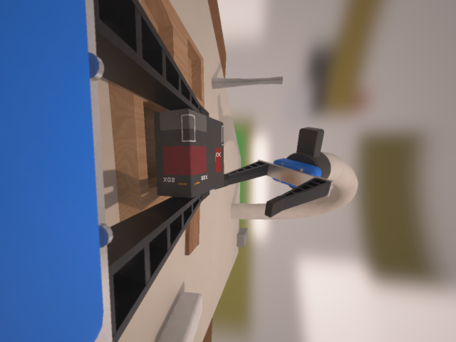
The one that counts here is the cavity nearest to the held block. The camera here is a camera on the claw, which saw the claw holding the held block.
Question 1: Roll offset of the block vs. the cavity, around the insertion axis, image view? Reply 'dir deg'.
cw 3
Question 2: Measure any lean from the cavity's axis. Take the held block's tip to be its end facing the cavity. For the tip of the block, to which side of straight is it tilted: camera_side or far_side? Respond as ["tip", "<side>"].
["tip", "far_side"]
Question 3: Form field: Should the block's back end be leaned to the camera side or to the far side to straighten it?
The back end should be leaned 13° to the far side.
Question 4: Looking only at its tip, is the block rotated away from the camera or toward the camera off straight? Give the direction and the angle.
Away from the camera, 13°
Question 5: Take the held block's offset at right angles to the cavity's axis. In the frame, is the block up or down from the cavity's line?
It's down from the line in the frame.
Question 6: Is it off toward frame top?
No
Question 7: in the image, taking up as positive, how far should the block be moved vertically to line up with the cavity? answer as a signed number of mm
+8 mm
